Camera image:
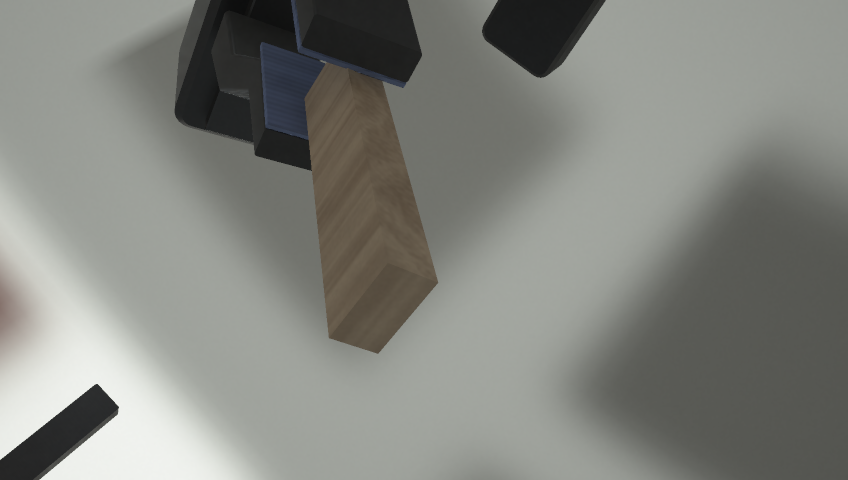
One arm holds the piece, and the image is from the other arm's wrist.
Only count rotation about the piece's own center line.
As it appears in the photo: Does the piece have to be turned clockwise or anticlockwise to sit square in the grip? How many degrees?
8° anticlockwise
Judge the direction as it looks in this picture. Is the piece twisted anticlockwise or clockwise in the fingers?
Clockwise
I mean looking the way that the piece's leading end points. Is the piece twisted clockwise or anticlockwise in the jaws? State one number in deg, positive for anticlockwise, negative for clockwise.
8
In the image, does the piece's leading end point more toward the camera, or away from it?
Toward
